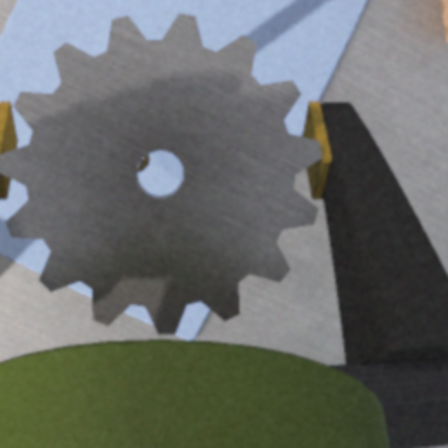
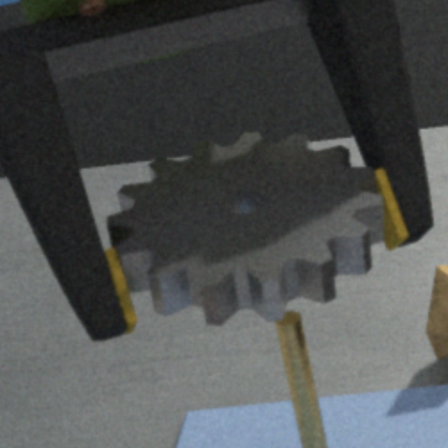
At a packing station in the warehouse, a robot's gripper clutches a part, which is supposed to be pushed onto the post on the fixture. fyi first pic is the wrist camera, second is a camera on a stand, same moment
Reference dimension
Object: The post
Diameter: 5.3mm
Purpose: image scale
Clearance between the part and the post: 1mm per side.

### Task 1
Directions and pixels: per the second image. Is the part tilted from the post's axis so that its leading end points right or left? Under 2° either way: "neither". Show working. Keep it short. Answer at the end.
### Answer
Leading end at x=250, y=239
10 mm back along its center line: x=244, y=195
If it were straight, that would be at x=240, y=192
The difference has a component of 3.5 px right
At about 5.46 px/mm, that's 3.5 / 5.46 = 0.6 mm
Its back end leans asin(0.6 / 10) = 3° that way, so its leading end points left
So: Left

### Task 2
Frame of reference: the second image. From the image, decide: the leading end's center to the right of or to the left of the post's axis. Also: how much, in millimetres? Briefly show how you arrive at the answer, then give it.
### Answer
Leading end at x=250, y=239, post at x=287, y=318
Gap along the axis ≈ 19.4 mm
Pushed straight on, it lands at x=269, y=326
Its miss has a component of 19.5 px left
Scale that way ≈ 5.17 px/mm
Offset = 19.5 / 5.17 = 3.8 mm
So: 3.8 mm left

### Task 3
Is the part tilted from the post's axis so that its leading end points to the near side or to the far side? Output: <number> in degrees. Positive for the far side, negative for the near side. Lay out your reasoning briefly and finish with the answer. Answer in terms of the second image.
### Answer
If it were straight, the part would be seen about 63° from end-on
It's seen about 55° from end-on
Its back end leans 63 - 55 = 8° to the near side, so its leading end points to the far side
So: 8

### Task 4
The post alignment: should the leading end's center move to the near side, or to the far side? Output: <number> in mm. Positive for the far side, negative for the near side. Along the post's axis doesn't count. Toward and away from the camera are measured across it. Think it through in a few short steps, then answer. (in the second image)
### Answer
Leading end at x=250, y=239, post at x=287, y=318
Gap along the axis ≈ 19.4 mm
Pushed straight on, it lands at x=269, y=326
Its miss has a component of 4.1 px to the near side
Scale that way ≈ 2.63 px/mm
Offset = 4.1 / 2.63 = 1.6 mm
So: 1.6

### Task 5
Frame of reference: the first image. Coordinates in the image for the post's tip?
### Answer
x=135, y=158

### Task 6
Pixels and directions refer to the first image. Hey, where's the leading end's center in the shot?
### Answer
x=160, y=173

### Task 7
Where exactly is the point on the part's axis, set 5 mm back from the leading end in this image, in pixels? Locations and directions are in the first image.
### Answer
x=160, y=173

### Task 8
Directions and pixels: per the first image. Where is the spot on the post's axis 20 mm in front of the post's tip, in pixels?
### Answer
x=135, y=177

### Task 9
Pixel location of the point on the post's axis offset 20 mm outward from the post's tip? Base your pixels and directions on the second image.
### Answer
x=268, y=229

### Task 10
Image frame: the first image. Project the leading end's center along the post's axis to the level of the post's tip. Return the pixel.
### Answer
x=157, y=155
